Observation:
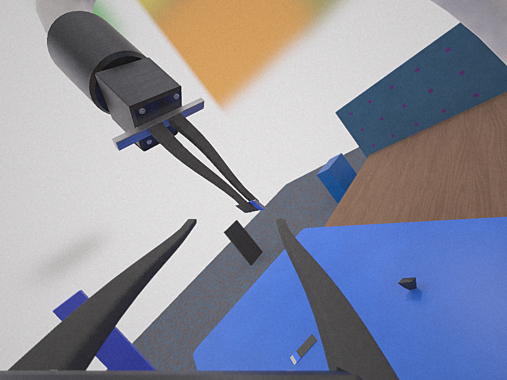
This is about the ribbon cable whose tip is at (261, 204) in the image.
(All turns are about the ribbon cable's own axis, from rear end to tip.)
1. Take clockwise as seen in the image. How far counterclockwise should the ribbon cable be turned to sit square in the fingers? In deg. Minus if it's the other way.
-18
